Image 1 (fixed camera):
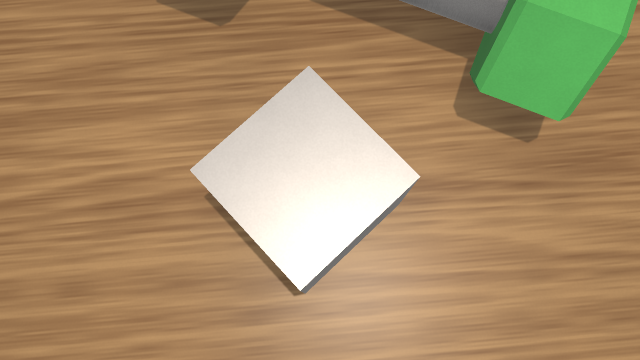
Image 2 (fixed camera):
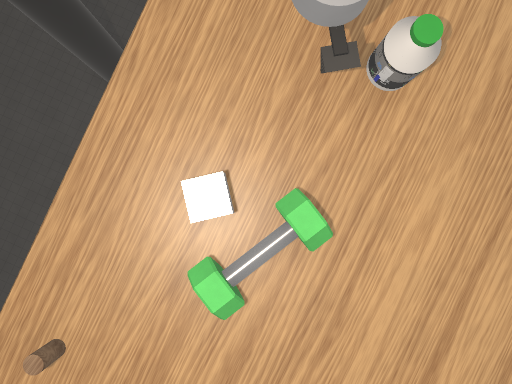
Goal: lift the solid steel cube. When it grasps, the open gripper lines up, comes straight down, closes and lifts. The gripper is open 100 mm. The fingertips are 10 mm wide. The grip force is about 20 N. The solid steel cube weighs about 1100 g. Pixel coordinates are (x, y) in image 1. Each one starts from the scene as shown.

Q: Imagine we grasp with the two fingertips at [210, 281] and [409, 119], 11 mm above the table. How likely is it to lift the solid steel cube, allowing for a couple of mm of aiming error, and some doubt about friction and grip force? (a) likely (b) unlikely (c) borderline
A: a

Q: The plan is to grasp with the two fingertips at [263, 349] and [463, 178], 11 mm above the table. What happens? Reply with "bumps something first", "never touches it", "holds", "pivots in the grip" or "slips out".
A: slips out

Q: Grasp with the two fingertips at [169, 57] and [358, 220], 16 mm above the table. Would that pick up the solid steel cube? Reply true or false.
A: false

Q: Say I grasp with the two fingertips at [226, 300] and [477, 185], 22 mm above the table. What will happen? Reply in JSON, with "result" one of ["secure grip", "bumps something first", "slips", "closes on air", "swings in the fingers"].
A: {"result": "slips"}

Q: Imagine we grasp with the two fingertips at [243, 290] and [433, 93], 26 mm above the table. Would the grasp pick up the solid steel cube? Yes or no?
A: Yes

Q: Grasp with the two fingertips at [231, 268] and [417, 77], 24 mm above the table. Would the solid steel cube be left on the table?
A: No.

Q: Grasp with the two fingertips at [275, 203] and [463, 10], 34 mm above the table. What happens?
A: A finger hits the solid steel cube on the way in.

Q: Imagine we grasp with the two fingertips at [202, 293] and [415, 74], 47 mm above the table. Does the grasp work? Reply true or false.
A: true

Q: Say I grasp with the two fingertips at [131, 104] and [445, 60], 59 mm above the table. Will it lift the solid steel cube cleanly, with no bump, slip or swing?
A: No

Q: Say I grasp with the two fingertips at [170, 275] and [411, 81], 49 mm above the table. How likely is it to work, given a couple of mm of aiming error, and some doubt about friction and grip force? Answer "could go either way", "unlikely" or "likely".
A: likely
